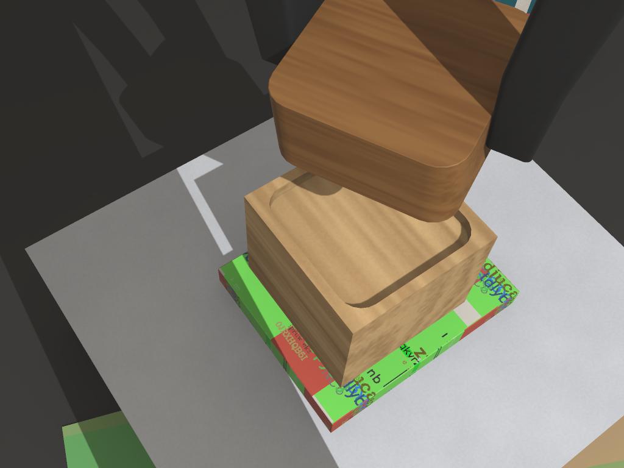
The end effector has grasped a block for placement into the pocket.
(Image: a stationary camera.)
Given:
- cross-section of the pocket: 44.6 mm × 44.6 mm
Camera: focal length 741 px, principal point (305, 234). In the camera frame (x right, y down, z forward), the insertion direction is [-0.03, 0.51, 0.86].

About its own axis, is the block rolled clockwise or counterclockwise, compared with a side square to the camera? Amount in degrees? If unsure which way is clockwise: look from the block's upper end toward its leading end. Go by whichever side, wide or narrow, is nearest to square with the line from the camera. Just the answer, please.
23° clockwise
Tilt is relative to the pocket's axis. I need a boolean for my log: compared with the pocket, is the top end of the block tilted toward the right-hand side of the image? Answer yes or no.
no
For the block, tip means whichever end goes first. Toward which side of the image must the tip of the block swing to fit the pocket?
Left
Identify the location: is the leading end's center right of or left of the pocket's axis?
right
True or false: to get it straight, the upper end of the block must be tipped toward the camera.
False
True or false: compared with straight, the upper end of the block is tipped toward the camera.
True
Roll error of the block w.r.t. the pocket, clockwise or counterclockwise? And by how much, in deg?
25° counterclockwise
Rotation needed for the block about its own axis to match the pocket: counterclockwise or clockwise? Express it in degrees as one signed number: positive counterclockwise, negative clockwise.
-25
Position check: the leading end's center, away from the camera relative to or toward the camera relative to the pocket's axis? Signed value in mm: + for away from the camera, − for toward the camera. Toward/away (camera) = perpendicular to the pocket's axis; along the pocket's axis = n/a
-1.0
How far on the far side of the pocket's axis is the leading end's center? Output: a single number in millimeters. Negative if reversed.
-1.0
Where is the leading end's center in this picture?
(398, 119)
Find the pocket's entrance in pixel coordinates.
(369, 216)
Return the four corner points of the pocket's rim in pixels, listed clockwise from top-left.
(259, 199), (382, 129), (481, 234), (355, 317)
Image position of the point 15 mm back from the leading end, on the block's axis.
(401, 76)
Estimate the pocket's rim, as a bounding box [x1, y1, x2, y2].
[259, 129, 481, 317]
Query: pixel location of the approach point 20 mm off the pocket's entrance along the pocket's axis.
(378, 175)
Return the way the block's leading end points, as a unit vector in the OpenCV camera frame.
[0.07, 0.47, 0.88]
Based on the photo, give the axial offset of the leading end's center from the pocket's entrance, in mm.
44.6
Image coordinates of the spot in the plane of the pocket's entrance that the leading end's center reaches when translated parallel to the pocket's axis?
(376, 220)
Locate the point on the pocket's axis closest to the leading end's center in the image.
(390, 114)
